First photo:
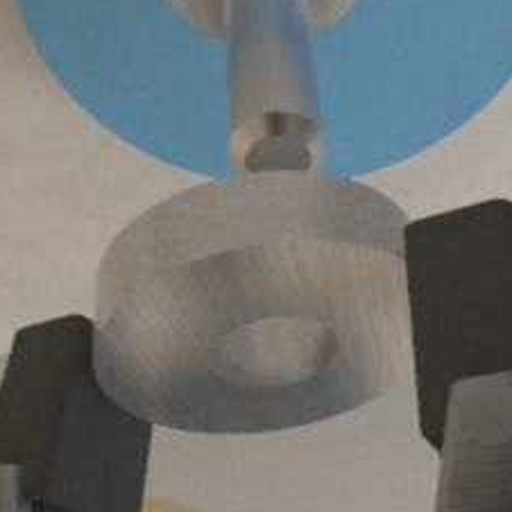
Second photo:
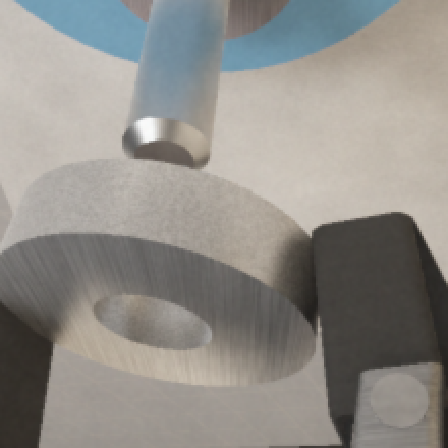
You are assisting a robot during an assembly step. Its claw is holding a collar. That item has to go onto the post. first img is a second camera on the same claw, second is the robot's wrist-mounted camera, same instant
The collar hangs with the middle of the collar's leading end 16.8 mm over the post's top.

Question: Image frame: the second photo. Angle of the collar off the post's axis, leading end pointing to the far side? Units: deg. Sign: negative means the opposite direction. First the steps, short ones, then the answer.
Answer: If it were straight, the collar would be seen about 59° from end-on
It's seen about 61° from end-on
Its back end leans 61 - 59 = 2° to the far side, so its leading end points to the near side
So: -2

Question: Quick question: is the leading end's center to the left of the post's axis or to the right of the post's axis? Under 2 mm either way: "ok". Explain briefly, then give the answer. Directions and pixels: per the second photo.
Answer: Leading end at (170, 257), post at (164, 160)
Gap along the axis ≈ 16.8 mm
Pushed straight on, it lands at (186, 150)
Its miss has a component of 20.2 px right
Scale that way ≈ 7.45 px/mm
Offset = 20.2 / 7.45 = 2.7 mm
So: right

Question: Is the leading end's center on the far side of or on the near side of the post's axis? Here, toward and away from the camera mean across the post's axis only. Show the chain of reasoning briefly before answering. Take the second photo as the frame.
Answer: The second photo: leading end at (170, 257), post at (164, 160)
The first photo: leading end at (263, 287), post at (278, 160)
Let g be the gap along the axis, d the offset away from the second photo's camera, and s the offset to the right in the second photo
s ≈ 2.7 mm
In the second photo it looks 11.1 mm out along the axis: 0.77 g + 0.64 d - 0.01 s = 11.1
In the first photo it looks 14.0 mm out along the axis: 0.71 g - 0.7 d - 0.01 s = 14.0
Solving: g = 16.9 mm, d = -2.9 mm
So: near side

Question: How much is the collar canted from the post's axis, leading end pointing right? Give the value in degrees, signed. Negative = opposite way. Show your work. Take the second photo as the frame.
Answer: Leading end at (170, 257)
10 mm back along its center line: (150, 332)
If it were straight, that would be at (158, 333)
The difference has a component of 8.4 px left
At about 9.02 px/mm, that's 8.4 / 9.02 = 0.9 mm
Its back end leans asin(0.9 / 10) = 5° that way, so its leading end points right
So: 5
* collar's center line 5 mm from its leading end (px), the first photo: (269, 323)
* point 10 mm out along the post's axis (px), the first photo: (283, 223)
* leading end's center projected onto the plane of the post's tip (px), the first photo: (257, 177)

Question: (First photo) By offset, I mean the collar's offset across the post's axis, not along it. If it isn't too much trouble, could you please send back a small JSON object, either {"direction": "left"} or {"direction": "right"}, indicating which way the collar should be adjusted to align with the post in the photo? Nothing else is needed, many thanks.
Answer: {"direction": "right"}

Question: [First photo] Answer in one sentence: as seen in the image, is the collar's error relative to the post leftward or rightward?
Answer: Its error is leftward.

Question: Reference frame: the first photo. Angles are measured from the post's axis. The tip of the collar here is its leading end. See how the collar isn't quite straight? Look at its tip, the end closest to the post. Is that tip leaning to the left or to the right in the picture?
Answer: Left

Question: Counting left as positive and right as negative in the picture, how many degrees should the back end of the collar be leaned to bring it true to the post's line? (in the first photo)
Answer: 5°
